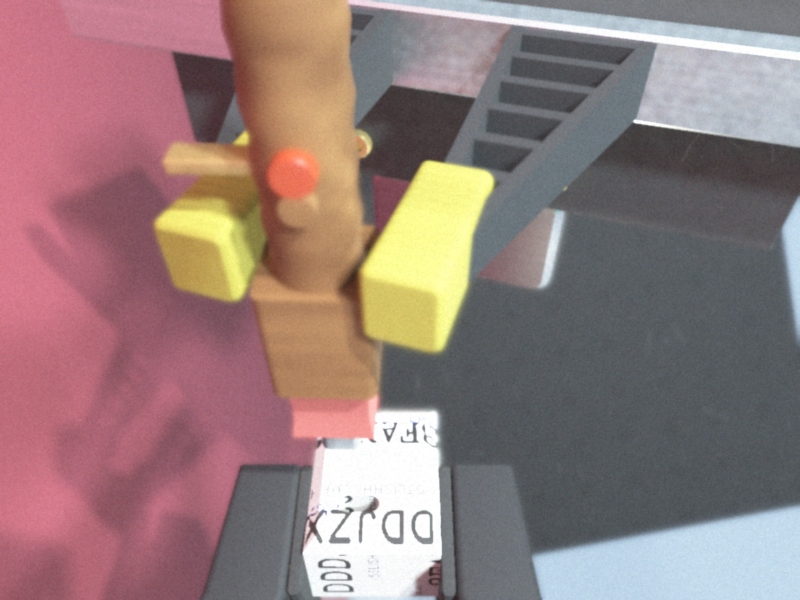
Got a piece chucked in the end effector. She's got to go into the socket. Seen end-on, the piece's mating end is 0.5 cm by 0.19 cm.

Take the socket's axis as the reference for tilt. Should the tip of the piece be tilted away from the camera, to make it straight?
No
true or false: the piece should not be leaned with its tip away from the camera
true
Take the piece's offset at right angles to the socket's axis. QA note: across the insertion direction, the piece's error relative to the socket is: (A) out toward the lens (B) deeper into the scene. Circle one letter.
B
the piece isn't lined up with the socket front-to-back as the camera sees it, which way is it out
back, away from the camera
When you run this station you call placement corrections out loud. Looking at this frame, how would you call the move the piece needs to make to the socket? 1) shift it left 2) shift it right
2
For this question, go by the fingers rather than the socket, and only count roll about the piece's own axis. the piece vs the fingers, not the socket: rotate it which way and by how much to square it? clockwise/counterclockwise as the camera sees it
clockwise, 17°
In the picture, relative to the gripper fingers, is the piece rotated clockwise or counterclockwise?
It's rotated counterclockwise.
